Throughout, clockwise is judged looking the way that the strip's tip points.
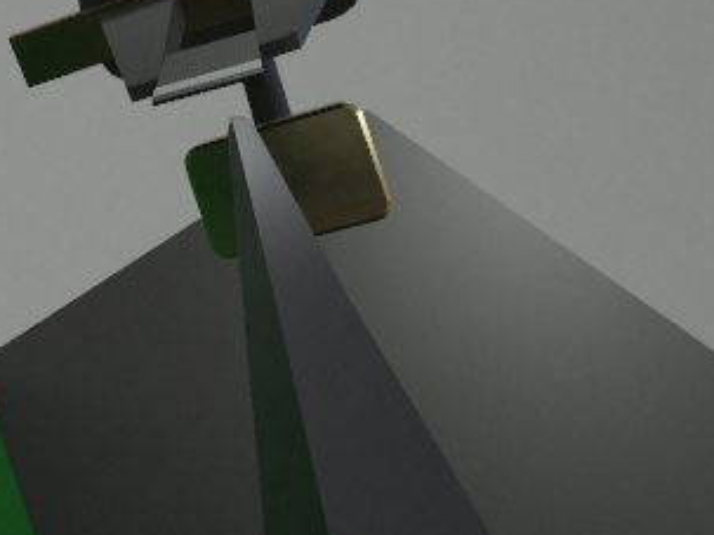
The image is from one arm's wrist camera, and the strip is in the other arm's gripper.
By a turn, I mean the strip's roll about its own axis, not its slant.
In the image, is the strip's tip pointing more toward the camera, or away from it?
Toward
